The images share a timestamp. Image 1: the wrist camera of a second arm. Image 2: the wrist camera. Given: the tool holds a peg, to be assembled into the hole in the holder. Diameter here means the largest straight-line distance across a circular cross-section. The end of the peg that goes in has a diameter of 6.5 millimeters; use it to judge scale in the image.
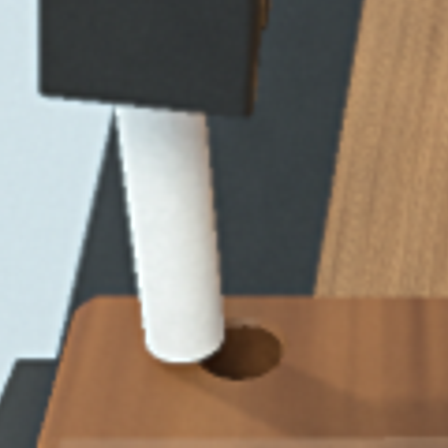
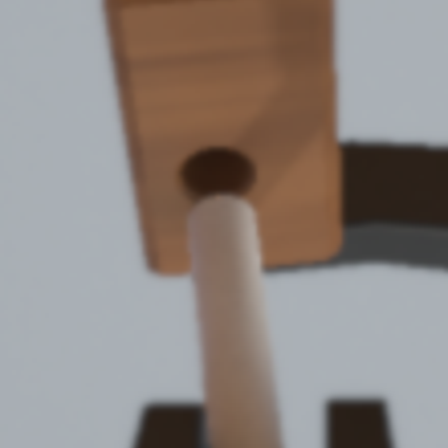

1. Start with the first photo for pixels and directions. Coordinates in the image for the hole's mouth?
(241, 347)
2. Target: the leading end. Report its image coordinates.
(185, 340)
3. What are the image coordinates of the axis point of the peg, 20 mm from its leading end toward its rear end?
(164, 141)
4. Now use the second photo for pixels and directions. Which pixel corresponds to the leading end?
(220, 215)
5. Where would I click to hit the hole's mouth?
(216, 176)
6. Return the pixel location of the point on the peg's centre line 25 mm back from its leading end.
(243, 425)
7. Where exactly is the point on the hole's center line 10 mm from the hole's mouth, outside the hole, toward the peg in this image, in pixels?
(224, 253)
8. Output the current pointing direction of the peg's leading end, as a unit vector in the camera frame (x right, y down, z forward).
[-0.14, -0.72, 0.68]
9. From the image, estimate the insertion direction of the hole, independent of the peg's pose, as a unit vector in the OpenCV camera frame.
[-0.14, -0.72, 0.68]
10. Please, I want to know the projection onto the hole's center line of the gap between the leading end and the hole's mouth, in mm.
0.9 mm
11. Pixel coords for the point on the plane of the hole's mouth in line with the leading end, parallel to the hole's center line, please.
(220, 209)
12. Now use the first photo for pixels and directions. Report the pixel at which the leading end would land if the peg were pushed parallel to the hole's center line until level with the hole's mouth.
(186, 348)
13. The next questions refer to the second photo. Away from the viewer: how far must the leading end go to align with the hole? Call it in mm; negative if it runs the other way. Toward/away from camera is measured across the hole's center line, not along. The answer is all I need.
-4.6
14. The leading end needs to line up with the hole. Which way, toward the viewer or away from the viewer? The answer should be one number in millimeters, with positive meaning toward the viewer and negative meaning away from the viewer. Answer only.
4.6
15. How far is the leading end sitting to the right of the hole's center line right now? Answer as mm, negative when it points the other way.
0.0
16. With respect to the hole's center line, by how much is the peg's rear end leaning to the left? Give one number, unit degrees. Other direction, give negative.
0
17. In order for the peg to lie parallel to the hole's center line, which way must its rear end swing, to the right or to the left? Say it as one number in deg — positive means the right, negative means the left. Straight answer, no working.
0
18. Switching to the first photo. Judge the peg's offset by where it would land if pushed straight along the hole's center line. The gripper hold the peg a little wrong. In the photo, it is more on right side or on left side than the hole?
Left side
